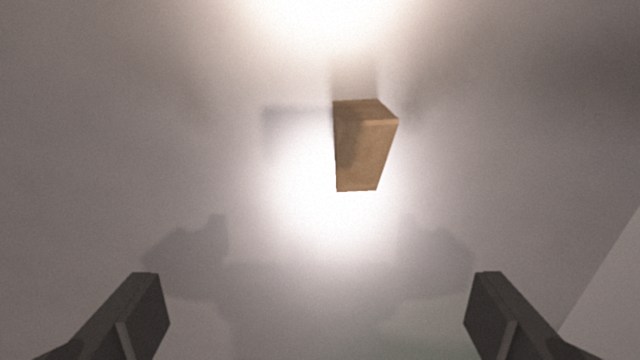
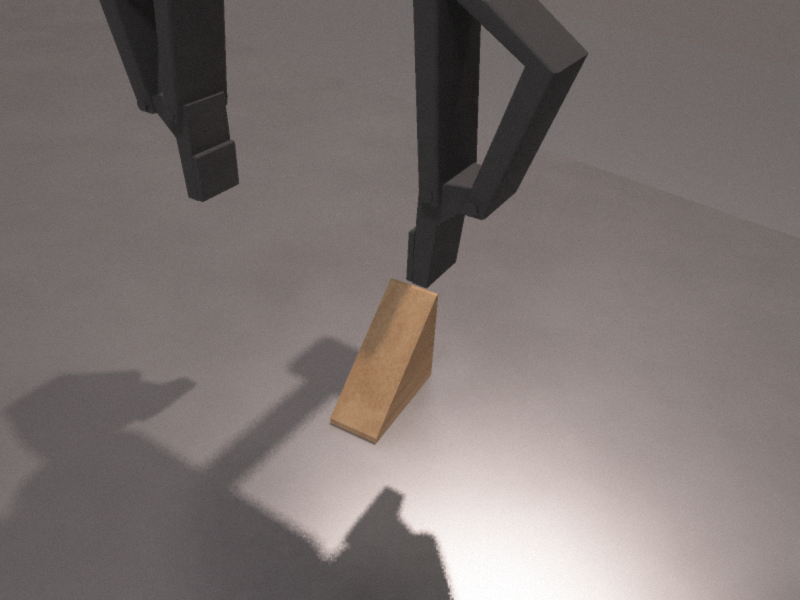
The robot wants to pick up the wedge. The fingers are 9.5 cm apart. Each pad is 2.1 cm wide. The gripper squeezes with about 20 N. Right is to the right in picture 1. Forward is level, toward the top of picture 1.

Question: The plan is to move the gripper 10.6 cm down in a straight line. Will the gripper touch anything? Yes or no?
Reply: Yes
